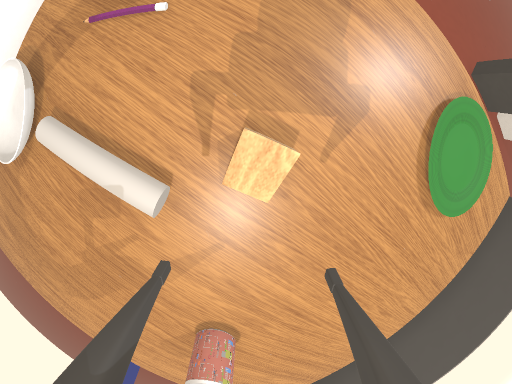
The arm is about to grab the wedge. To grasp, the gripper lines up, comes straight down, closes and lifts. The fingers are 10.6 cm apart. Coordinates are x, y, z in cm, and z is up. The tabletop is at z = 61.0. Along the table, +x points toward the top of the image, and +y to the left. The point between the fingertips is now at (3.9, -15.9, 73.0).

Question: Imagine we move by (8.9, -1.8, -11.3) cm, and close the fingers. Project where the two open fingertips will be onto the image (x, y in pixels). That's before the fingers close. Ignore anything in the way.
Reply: (216, 124) and (317, 130)

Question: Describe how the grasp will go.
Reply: A finger catches its edge, and pushes it aside.

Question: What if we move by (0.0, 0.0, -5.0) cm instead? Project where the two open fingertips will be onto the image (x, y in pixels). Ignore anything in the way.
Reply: (189, 231) and (309, 236)

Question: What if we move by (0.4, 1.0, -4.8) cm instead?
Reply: (177, 228) and (299, 234)

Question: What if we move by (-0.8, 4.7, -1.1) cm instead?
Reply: (126, 259) and (257, 274)

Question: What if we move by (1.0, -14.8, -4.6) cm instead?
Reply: (357, 221) and (435, 220)

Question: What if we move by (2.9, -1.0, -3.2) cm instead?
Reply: (191, 209) and (331, 215)

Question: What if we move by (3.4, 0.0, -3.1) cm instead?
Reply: (177, 203) and (319, 209)

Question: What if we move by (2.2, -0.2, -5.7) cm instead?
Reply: (190, 205) and (312, 211)

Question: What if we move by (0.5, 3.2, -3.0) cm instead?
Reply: (147, 235) and (276, 245)
